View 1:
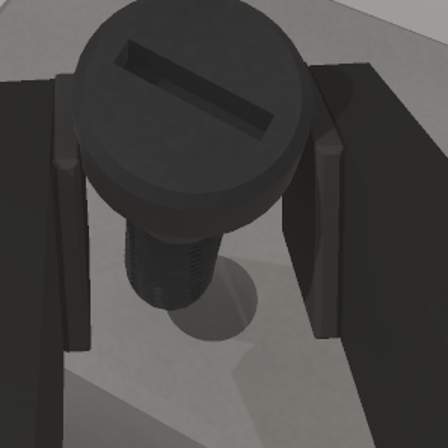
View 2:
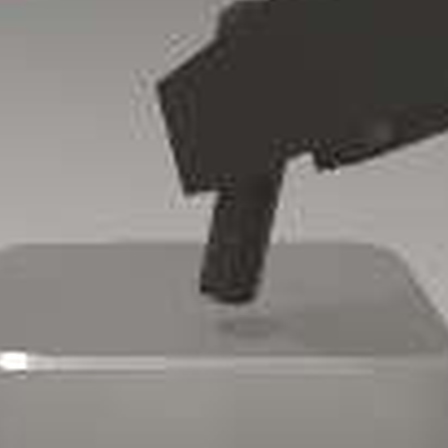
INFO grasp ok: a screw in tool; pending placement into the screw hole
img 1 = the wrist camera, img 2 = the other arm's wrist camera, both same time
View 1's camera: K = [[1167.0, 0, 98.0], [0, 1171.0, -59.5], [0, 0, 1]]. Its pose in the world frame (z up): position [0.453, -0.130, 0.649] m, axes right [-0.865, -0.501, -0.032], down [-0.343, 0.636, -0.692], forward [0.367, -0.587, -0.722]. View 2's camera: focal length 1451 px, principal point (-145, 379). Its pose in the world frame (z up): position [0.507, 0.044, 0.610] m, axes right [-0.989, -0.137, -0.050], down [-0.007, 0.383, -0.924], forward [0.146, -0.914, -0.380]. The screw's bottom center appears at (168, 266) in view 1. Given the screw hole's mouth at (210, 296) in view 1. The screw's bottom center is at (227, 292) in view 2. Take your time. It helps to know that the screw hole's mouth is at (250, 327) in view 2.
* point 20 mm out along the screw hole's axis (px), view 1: (217, 205)
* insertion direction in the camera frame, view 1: [0.03, 0.69, 0.72]
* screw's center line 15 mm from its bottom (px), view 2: (244, 209)
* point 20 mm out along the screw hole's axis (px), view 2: (256, 212)
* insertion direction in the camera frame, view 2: [0.05, 0.92, 0.38]
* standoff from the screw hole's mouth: 7.2 mm
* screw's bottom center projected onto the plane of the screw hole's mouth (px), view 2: (225, 332)
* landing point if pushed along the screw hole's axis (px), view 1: (168, 296)
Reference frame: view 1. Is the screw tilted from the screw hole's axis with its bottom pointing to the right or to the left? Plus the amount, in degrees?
left, 2 degrees
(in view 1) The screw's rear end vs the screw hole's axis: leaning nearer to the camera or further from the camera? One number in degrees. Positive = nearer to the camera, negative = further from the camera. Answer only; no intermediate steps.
11
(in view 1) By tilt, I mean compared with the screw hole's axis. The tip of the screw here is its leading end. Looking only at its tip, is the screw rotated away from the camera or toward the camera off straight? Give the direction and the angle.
Away from the camera, 11°
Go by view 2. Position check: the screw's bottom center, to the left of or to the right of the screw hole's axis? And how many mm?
left, 4.0 mm
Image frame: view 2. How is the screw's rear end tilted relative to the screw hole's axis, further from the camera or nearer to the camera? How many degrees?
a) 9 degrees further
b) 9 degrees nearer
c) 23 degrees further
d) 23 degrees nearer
b
